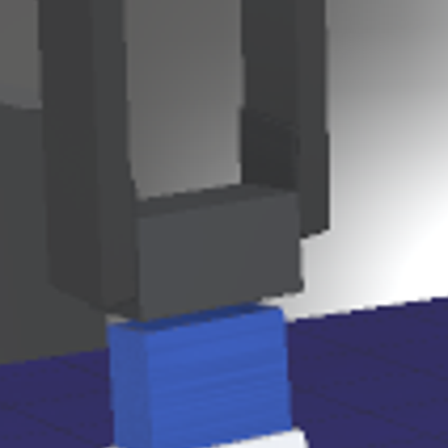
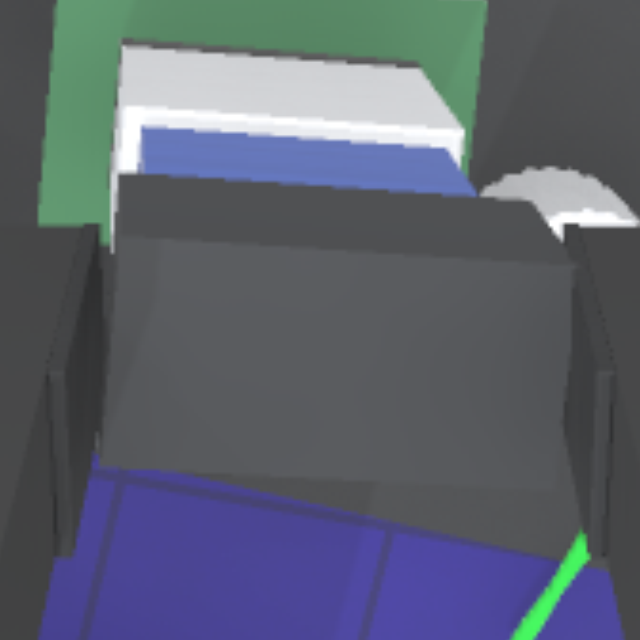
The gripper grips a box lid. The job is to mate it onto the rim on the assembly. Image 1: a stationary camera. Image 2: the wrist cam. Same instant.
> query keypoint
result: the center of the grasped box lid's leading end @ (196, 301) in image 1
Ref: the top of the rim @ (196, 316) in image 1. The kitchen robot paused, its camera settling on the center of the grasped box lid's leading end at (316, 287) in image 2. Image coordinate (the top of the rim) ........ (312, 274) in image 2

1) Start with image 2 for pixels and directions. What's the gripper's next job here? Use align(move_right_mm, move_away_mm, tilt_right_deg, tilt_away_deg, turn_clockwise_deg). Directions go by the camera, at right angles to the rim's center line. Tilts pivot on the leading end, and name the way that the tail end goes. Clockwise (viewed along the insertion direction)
align(0.0, -0.3, 0, 0, 0)
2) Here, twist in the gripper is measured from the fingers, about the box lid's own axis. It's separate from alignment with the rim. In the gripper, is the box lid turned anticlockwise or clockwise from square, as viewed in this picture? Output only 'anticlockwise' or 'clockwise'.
clockwise
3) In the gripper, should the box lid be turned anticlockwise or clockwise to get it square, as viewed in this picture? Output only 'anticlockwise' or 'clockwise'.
anticlockwise
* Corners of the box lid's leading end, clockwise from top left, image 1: (88, 310), (248, 281), (304, 292), (141, 322)
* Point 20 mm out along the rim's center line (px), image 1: (189, 208)
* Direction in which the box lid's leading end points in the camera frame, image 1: [0.06, 1.00, 0.05]
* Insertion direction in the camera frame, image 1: [0.06, 1.00, 0.05]
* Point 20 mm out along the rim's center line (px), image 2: (338, 355)
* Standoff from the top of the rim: 0.27 cm
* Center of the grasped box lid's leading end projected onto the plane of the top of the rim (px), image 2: (313, 277)
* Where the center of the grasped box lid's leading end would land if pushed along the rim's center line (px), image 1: (197, 316)
